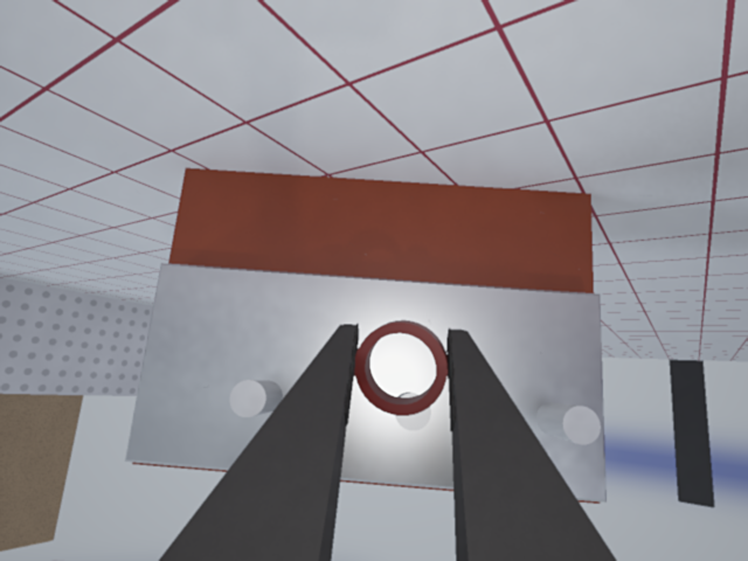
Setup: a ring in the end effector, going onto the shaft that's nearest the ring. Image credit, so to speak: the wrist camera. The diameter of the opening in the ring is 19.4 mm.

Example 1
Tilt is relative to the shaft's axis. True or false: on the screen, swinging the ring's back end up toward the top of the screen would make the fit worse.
False
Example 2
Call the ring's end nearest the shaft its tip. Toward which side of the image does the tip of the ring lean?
Right
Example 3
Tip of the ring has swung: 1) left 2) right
2
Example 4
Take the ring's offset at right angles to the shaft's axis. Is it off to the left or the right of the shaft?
left
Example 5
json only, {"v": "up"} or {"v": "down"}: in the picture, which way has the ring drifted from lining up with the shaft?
{"v": "up"}
